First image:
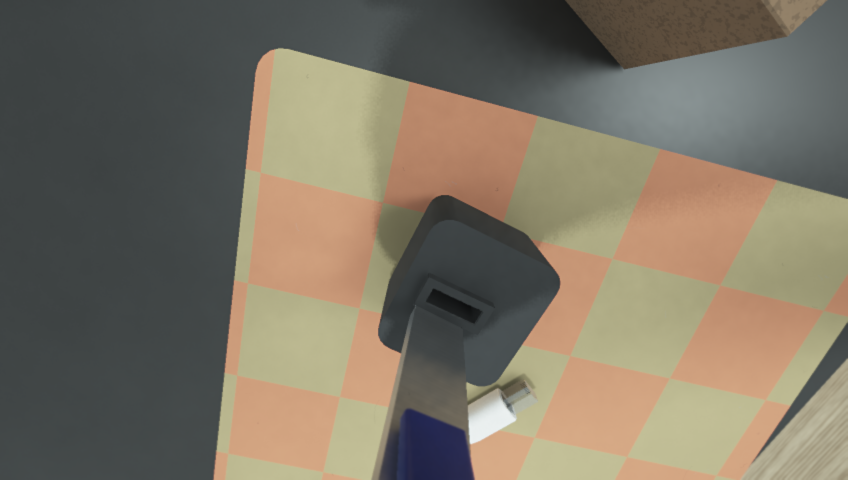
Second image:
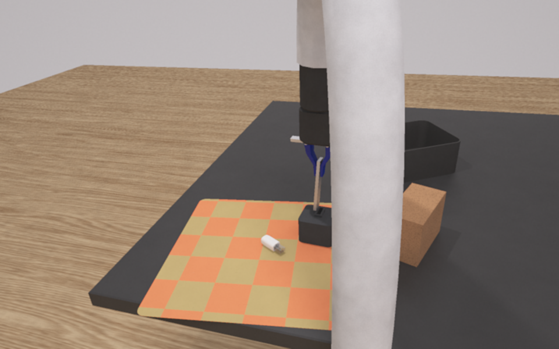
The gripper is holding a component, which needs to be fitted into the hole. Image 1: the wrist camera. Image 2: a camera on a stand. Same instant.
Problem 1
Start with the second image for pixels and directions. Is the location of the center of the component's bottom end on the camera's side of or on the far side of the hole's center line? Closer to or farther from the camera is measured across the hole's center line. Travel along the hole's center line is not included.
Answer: Far side

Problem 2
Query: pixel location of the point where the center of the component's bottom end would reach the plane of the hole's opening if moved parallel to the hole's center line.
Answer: (316,208)

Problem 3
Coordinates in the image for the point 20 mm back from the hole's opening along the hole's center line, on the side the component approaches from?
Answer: (320,200)

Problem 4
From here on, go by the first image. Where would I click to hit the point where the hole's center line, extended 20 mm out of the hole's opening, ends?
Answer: (457,336)

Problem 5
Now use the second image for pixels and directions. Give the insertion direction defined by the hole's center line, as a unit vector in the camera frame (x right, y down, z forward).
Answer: [0.04, 0.88, 0.47]

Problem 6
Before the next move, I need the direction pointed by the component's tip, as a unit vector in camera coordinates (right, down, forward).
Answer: [-0.03, 0.91, 0.41]

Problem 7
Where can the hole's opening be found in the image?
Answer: (320,210)

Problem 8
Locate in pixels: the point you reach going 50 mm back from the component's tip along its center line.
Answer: (318,181)

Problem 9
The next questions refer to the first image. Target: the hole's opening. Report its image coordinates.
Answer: (454,307)

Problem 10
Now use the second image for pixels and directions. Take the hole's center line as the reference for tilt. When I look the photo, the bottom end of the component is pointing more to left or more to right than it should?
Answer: left

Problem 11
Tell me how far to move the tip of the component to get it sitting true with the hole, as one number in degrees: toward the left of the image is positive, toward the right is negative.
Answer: -4.1°

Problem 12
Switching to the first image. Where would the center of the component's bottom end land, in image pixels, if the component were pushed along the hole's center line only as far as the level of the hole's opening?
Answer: (436,319)

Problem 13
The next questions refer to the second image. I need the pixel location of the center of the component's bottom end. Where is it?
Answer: (316,207)

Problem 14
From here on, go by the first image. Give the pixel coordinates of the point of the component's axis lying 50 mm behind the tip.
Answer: (429,409)

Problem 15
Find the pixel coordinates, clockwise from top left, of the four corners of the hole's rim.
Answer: (433,288), (482,311), (474,324), (425,302)

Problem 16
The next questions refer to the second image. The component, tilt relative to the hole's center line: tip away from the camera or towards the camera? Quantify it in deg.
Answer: Towards, 4.1 degrees

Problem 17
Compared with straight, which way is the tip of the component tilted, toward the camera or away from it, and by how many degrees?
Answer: Toward the camera, 4.1°

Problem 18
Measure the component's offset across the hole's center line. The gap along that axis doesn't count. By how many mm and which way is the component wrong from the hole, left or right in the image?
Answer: 7 mm left

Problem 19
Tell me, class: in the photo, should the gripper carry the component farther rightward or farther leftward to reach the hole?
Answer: It should carry it farther rightward.

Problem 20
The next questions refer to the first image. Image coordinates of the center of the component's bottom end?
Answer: (436,322)

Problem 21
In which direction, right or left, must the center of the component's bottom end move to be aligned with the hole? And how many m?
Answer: Right, 0.007 m

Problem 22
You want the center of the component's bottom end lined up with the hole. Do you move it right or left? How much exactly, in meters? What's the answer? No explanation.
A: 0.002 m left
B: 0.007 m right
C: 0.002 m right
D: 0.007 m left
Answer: B

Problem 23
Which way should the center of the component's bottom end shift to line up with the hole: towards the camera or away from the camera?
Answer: Towards

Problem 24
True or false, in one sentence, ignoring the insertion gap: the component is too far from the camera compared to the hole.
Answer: True, it is too far from the camera.
